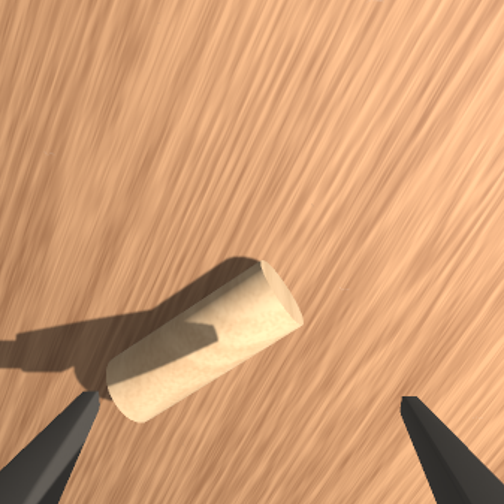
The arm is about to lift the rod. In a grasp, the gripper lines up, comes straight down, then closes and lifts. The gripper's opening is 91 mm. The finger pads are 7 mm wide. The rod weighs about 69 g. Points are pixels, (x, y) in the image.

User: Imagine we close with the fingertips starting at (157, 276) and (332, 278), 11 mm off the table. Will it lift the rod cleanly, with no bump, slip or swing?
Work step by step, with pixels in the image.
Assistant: Way in: clear.
The fingers overlap it by 27 mm from their tips.
They meet a corner or a slope.
That's too steep for friction to hold.
Answer: No.
